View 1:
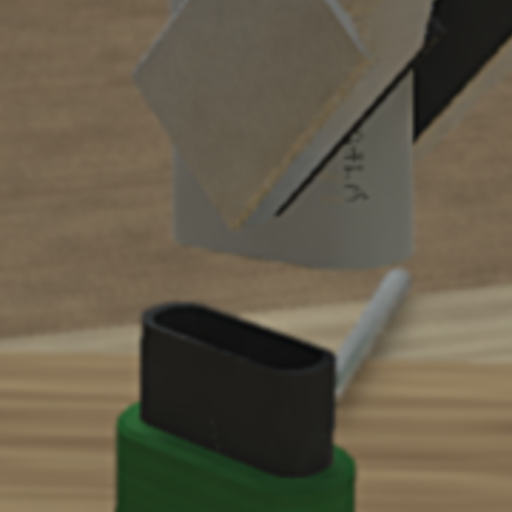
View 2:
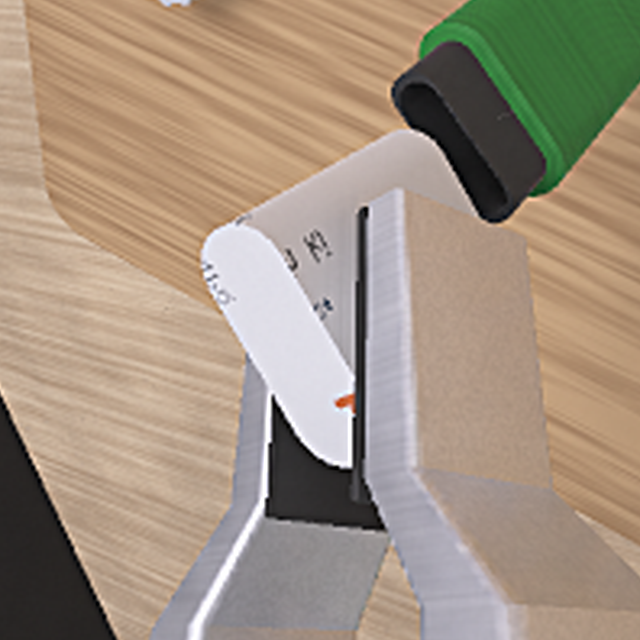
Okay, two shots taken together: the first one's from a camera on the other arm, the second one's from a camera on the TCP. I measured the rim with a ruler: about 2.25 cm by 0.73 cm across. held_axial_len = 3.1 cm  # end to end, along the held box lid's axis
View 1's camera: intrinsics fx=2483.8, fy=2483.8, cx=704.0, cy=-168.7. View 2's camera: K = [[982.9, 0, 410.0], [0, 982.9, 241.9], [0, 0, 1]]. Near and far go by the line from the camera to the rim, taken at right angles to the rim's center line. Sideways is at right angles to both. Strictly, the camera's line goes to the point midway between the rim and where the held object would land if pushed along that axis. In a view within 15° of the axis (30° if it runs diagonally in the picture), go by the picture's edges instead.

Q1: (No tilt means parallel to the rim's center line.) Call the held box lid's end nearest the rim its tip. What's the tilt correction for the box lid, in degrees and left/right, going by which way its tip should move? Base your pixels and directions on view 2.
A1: 6° left
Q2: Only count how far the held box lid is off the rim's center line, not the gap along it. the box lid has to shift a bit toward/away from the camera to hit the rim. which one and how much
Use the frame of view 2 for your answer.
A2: toward, 1.0 mm
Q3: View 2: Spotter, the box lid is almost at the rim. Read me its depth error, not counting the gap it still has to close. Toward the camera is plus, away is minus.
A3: -1.0 mm
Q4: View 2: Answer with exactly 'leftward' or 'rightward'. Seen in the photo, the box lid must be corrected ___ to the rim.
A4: leftward
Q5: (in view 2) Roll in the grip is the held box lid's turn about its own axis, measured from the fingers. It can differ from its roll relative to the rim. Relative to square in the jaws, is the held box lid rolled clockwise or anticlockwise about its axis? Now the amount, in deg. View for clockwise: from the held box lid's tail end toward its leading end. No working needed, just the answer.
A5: 0°
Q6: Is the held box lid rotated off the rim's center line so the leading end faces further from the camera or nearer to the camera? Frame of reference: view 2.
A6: further
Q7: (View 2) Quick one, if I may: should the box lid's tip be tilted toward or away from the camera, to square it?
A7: Toward
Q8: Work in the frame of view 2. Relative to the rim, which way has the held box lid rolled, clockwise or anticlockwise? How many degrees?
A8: clockwise, 1°
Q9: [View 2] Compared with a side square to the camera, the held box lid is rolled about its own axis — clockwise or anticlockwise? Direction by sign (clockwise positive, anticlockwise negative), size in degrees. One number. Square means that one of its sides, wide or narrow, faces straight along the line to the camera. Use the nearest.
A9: +10
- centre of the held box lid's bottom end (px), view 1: (291, 248)
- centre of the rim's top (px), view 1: (237, 336)
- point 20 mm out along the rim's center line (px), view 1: (242, 137)
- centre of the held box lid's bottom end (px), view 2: (444, 229)
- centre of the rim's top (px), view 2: (452, 150)
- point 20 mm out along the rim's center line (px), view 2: (370, 231)
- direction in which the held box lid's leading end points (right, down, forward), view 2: [0.50, -0.38, 0.78]
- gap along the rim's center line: 10.4 mm
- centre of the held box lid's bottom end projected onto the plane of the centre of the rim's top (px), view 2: (483, 187)
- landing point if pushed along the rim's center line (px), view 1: (288, 352)
